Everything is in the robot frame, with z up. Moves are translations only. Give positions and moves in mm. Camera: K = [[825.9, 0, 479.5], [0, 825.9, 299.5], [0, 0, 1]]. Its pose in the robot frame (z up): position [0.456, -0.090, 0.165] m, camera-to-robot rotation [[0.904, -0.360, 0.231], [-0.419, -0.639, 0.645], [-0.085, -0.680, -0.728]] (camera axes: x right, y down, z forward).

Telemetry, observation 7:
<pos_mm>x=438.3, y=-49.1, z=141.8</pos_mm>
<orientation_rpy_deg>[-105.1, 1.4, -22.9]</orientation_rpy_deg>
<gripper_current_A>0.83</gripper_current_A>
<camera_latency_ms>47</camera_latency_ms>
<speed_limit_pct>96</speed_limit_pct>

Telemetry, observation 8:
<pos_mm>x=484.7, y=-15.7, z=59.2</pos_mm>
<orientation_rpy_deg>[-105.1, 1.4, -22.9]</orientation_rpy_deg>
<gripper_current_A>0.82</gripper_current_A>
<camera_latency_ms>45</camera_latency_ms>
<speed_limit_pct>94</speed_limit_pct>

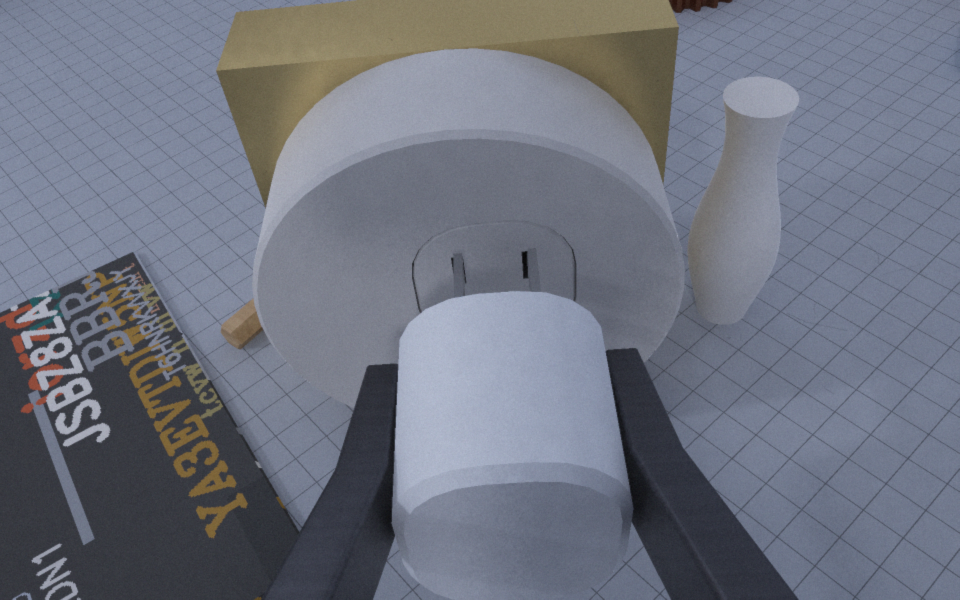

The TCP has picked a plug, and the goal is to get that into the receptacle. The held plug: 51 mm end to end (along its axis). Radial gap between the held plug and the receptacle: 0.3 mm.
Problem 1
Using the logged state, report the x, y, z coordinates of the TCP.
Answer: x=484.7, y=-15.7, z=59.2
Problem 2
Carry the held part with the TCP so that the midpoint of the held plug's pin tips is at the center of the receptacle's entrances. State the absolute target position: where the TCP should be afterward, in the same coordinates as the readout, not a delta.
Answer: x=485.9, y=-11.9, z=54.0
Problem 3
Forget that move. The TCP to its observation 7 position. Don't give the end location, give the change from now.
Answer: x=-46.4, y=-33.4, z=82.6
